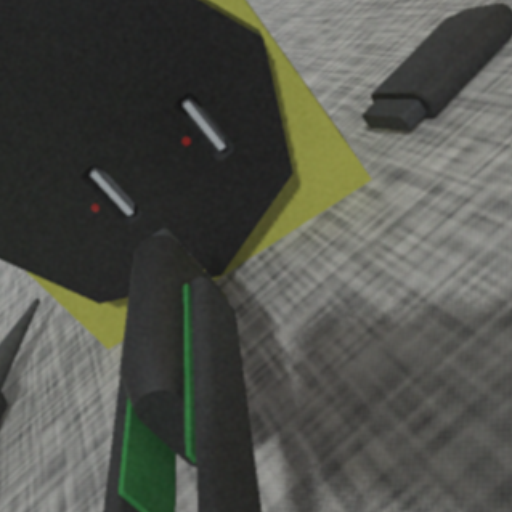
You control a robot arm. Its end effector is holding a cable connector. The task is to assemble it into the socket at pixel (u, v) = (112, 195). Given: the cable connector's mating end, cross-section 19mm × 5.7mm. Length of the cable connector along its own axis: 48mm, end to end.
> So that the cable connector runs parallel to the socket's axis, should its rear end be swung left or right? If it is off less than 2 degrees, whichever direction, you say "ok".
ok

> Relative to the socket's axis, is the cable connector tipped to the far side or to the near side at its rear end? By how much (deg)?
0.1 degrees to the near side

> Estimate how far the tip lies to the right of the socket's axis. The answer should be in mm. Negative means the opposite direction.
18

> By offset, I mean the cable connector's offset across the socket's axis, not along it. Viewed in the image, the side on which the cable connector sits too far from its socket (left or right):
Right

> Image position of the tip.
[182, 262]

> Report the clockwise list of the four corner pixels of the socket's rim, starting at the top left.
[78, 175], [96, 162], [144, 214], [127, 226]

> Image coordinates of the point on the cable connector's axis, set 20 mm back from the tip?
[182, 317]

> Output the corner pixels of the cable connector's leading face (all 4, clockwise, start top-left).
[144, 239], [165, 225], [217, 284], [197, 296]

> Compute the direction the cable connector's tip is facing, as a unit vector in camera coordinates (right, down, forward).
[0.00, -0.44, 0.90]

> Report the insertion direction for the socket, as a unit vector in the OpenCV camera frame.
[0.00, -0.44, 0.90]

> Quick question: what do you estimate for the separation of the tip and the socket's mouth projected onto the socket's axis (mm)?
30

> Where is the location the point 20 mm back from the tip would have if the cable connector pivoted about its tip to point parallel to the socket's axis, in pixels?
[182, 317]
